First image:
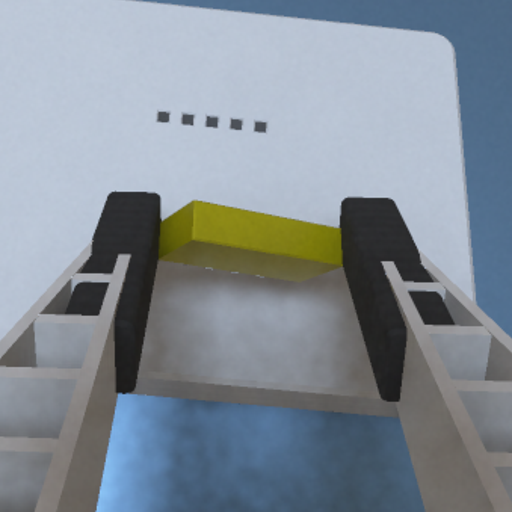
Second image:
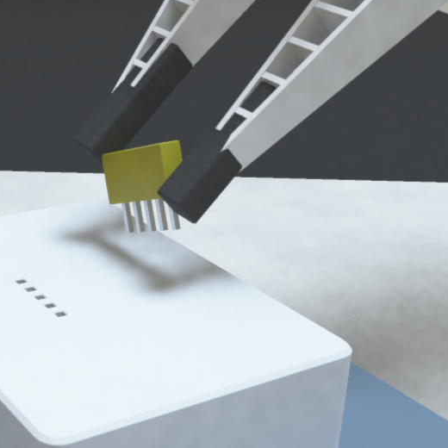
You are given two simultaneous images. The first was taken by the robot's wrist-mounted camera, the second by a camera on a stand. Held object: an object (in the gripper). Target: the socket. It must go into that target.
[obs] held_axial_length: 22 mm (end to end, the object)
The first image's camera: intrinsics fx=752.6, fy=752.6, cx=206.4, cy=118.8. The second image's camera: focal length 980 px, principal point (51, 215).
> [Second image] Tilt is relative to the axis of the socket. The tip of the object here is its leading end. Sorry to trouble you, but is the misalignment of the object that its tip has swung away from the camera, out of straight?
No
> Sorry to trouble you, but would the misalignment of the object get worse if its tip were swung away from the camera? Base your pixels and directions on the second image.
No
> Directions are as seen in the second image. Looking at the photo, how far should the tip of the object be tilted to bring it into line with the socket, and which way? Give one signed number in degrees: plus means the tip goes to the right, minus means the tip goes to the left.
-11.6°
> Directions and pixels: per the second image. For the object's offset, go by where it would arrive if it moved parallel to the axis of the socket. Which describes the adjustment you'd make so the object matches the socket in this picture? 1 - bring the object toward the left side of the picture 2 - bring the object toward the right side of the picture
1
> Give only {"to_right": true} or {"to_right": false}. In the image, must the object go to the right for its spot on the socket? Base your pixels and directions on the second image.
{"to_right": false}
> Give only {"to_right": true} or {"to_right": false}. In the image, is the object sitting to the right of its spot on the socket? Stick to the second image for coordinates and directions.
{"to_right": true}
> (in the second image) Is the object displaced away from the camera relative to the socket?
Yes
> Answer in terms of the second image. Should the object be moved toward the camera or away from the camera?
toward the camera
